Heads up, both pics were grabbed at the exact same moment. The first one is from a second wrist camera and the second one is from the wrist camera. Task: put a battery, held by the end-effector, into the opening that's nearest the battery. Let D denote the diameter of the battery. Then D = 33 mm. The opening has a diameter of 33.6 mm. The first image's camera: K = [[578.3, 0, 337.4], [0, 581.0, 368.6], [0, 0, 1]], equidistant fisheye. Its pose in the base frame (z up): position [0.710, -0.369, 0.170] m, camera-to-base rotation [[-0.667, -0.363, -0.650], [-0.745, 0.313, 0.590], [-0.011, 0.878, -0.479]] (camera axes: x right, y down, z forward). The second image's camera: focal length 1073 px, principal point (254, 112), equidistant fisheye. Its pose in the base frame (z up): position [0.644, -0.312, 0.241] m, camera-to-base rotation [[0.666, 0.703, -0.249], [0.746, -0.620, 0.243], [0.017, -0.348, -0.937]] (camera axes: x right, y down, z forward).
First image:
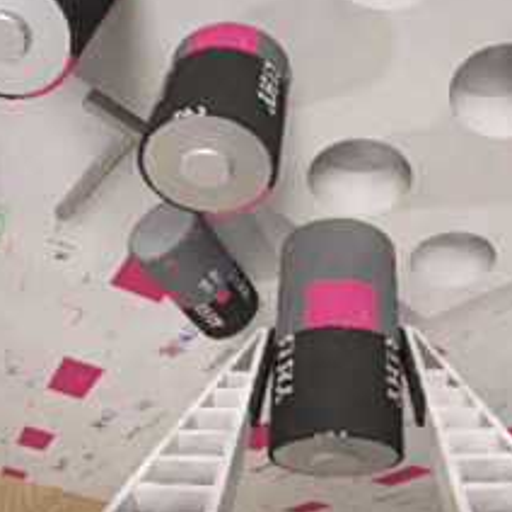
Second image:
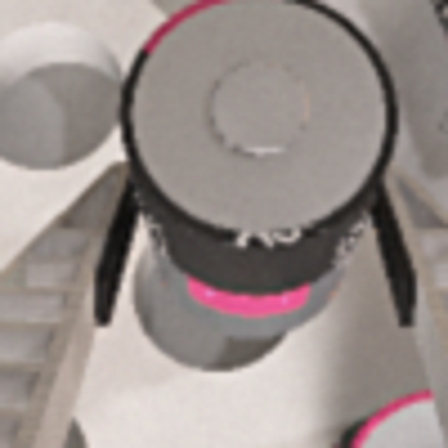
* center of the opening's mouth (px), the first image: (360, 179)
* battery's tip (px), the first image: (338, 254)
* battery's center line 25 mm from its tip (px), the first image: (337, 328)
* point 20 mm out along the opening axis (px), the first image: (360, 224)
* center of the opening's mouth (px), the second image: (216, 288)
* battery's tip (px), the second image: (252, 244)
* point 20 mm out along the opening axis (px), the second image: (214, 267)
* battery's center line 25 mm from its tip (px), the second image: (254, 201)
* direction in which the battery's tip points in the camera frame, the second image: [-0.02, 0.37, 0.93]
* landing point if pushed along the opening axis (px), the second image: (250, 279)
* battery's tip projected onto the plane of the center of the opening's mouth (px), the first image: (339, 182)
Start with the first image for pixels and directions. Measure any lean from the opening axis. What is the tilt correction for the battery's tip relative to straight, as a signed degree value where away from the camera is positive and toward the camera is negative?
+2°
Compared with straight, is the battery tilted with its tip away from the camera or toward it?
It's tilted with its tip toward the camera.
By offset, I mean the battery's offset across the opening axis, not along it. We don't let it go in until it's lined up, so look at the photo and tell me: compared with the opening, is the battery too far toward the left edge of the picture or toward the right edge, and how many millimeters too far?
Toward the left edge, 6.7 mm
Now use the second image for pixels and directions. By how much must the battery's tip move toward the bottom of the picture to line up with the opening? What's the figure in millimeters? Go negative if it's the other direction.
1.8
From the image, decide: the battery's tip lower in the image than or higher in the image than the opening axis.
higher
